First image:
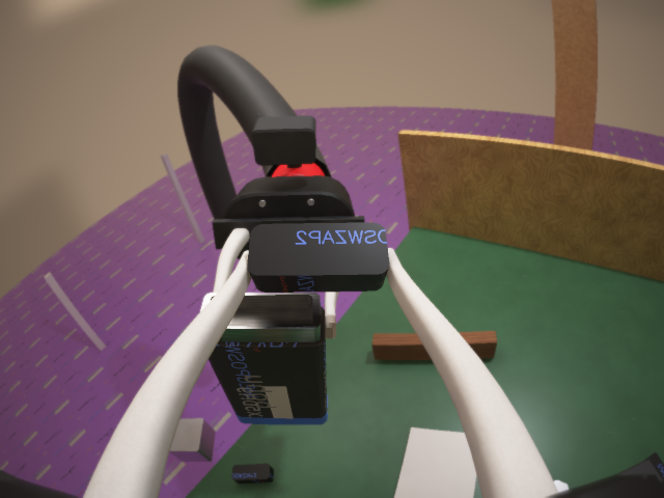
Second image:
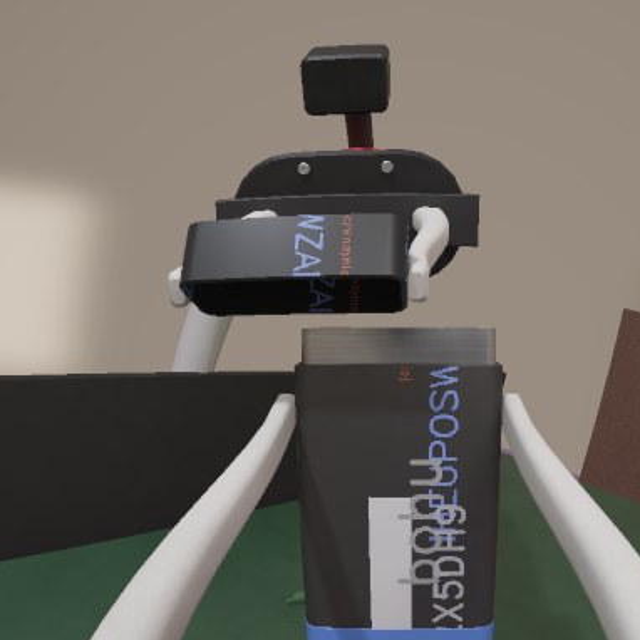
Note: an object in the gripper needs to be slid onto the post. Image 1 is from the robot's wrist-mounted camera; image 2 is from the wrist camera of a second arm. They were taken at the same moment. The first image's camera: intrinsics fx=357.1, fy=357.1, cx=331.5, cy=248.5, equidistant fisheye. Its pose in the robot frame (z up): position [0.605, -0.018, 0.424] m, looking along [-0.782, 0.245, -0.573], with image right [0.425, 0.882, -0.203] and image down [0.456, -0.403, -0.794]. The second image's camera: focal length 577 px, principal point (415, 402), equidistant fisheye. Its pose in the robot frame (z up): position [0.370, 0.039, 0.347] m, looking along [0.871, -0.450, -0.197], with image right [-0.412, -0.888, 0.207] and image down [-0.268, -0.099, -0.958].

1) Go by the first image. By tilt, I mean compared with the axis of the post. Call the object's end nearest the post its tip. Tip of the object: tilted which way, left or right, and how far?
3° to the right
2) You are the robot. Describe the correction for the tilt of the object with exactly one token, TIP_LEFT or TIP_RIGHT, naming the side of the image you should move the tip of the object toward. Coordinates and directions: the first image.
TIP_LEFT
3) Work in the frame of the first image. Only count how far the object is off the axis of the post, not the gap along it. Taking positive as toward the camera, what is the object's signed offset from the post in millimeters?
-12.7 mm
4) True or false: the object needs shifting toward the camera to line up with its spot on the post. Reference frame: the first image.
True
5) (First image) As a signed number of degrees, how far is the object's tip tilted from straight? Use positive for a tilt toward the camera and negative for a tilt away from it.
-20°
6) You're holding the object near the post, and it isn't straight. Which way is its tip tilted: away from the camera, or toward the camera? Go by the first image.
away
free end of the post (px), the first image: (258, 310)
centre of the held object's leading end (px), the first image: (318, 267)
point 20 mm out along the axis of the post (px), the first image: (250, 271)
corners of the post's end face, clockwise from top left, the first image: (205, 292), (320, 292), (320, 328), (195, 327)
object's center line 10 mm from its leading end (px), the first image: (318, 254)
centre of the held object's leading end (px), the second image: (294, 297)
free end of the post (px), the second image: (398, 327)
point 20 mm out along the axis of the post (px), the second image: (399, 247)
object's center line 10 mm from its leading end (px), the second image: (297, 257)
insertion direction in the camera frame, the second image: [0.00, 0.99, 0.14]
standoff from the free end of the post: 7.0 mm
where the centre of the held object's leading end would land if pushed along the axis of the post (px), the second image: (294, 328)
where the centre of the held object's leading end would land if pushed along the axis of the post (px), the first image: (319, 279)
